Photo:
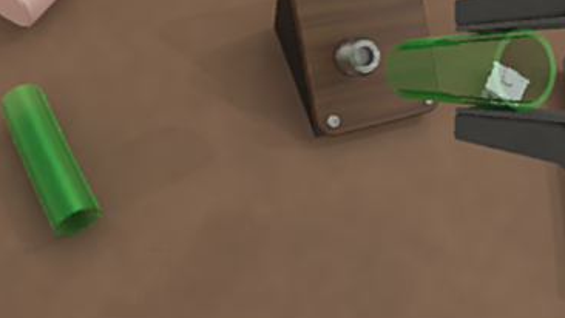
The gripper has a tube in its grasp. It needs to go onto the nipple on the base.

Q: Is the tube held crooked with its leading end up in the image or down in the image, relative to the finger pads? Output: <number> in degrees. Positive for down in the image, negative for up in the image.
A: 0
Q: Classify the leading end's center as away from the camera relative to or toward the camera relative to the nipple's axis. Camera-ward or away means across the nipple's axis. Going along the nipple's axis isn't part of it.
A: Away
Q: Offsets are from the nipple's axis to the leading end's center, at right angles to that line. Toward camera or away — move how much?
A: 3 mm toward the camera.
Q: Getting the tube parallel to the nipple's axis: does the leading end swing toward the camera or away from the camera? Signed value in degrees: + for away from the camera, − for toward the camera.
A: 0
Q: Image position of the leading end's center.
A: [411, 69]
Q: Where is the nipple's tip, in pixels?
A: [364, 56]
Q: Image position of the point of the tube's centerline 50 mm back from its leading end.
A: [512, 69]
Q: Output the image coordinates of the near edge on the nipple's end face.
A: [349, 56]
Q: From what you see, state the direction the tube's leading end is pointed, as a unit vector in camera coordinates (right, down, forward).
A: [-0.14, 0.00, 0.99]
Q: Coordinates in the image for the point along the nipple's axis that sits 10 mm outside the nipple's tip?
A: [376, 55]
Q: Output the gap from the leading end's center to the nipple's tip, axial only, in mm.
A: 30 mm
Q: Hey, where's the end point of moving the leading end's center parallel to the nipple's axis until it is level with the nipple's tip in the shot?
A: [372, 69]
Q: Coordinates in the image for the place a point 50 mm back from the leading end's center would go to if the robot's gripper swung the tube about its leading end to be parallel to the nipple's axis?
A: [512, 69]
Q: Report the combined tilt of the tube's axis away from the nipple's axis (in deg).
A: 0 deg
